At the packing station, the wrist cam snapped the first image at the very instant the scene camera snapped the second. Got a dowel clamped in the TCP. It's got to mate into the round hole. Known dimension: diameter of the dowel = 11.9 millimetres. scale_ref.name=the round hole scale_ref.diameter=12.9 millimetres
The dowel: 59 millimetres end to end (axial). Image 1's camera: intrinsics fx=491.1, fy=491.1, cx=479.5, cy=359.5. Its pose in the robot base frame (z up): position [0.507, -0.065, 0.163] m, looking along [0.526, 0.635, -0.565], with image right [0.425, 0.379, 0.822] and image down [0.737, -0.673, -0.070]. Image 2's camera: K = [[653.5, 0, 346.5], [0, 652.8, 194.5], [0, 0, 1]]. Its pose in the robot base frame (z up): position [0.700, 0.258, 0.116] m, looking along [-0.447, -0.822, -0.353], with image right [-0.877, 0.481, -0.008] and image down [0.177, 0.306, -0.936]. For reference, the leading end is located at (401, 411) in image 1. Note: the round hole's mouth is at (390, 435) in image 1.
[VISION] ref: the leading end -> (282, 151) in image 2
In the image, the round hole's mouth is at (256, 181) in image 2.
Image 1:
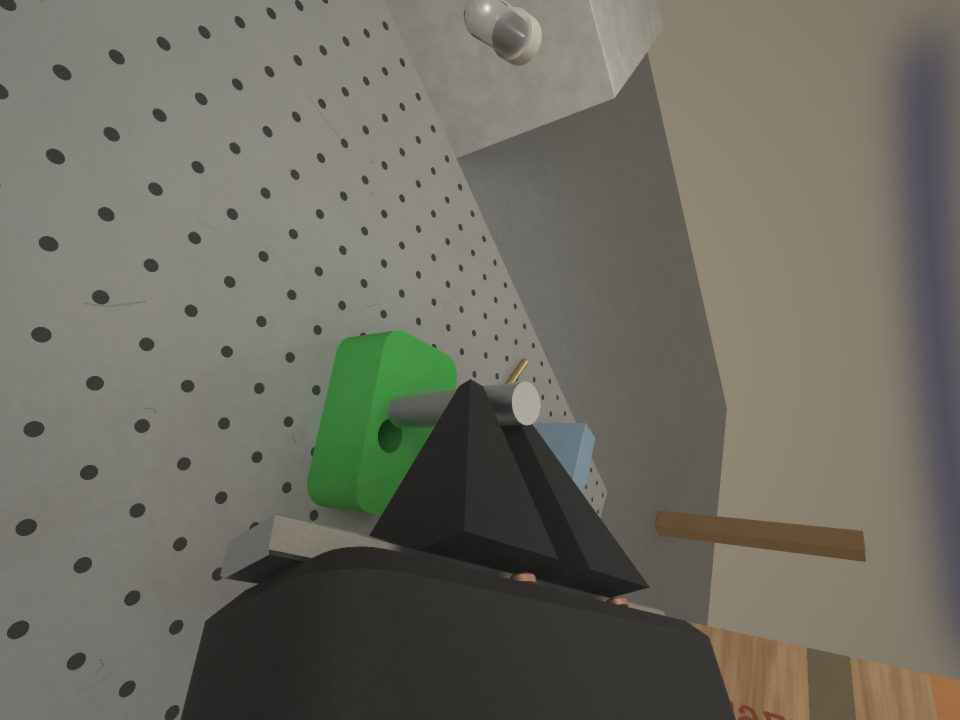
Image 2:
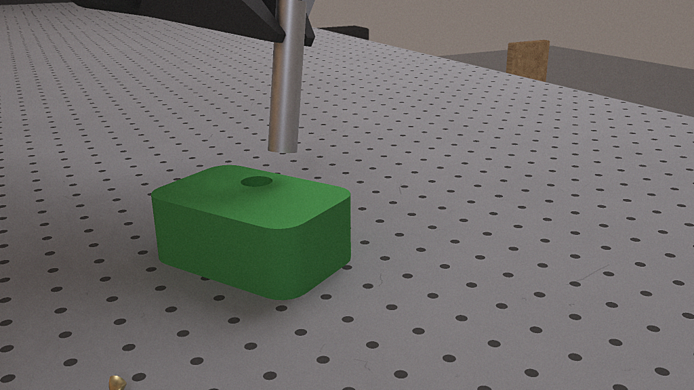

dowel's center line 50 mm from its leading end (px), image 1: (503, 404)
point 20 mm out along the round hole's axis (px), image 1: (430, 436)
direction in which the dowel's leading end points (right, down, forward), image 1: [-0.69, 0.11, 0.71]
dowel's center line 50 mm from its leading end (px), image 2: (290, 24)
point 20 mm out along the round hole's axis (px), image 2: (253, 133)
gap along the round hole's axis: 0.0118 m
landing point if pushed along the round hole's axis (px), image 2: (283, 178)
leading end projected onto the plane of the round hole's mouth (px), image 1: (378, 411)
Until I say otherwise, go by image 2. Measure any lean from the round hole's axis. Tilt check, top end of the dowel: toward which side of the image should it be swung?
Left
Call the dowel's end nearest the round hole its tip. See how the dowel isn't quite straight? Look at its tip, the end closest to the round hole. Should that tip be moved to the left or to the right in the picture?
Right
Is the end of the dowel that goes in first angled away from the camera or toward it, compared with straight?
toward
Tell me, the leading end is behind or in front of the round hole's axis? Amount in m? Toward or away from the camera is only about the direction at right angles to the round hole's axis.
behind, 0.0016 m
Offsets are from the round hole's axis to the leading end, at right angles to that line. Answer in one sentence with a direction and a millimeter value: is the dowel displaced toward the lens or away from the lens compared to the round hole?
It is displaced 1.6 mm away from the lens.
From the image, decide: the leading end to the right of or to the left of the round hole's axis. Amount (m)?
right, 0.0110 m
